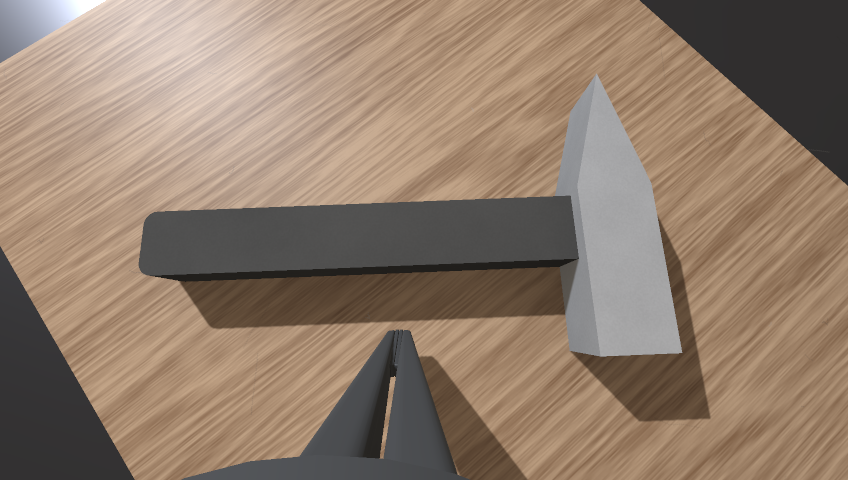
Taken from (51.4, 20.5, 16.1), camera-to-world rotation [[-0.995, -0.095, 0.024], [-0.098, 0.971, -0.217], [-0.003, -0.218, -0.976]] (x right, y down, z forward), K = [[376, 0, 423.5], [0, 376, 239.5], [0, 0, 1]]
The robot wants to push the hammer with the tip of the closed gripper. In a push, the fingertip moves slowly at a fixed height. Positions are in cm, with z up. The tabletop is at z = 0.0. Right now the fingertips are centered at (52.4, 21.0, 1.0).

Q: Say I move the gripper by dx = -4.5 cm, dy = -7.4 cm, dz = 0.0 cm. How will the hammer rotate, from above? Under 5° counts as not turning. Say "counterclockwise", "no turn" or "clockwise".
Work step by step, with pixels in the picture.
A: The push goes from (399, 334) to (524, 168).
In the picture, it goes mostly up.
The center of mass is at (581, 238).
The push's line passes left of the center of mass.
Pushing up, left of the center of mass, turns it clockwise.
Answer: clockwise

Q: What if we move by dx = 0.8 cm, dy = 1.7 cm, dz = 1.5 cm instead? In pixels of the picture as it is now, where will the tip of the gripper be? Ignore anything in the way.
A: (367, 385)

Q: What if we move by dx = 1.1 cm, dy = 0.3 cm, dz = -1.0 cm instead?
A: (372, 339)

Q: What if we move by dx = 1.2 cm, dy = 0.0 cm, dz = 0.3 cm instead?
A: (367, 331)
